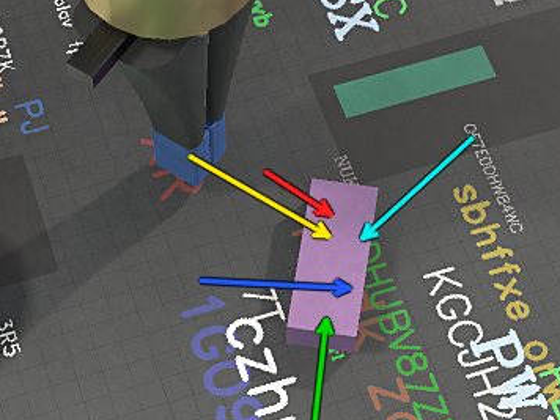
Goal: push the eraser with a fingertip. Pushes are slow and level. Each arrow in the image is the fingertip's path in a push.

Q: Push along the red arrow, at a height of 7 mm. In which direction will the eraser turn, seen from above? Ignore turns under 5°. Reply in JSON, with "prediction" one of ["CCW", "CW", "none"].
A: {"prediction": "CW"}

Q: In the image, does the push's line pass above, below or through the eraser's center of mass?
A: Above it

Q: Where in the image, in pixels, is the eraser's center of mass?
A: [332, 264]

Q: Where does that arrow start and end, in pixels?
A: From [266, 172] to [330, 213]
